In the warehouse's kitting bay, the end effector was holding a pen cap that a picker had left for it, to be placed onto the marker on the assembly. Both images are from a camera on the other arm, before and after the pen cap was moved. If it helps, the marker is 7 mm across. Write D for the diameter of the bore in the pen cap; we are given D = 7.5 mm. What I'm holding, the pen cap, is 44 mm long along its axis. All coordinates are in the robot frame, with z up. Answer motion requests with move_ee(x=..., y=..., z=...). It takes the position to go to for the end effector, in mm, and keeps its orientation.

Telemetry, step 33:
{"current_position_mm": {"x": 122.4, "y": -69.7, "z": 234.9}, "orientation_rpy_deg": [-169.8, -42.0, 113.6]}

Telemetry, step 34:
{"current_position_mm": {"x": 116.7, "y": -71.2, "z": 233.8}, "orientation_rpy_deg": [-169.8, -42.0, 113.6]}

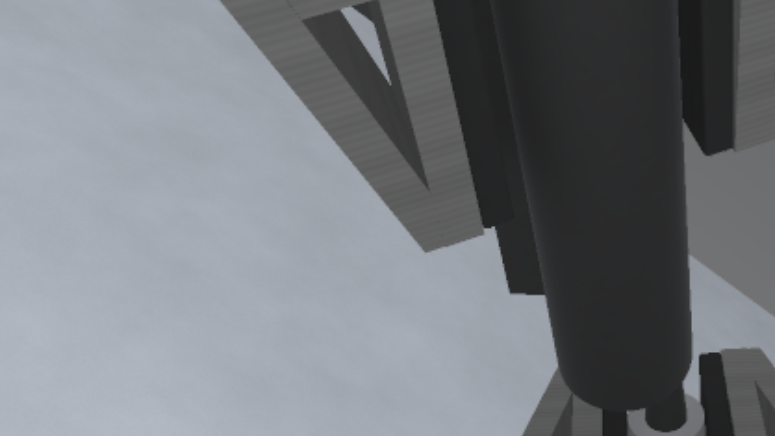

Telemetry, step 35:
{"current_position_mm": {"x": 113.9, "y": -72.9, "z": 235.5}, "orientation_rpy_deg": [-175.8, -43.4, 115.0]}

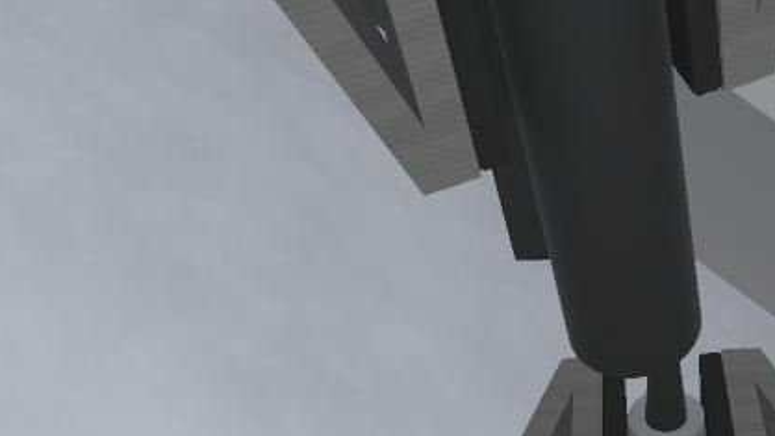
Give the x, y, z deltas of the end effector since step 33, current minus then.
{"x": -8.5, "y": -3.2, "z": 0.6}
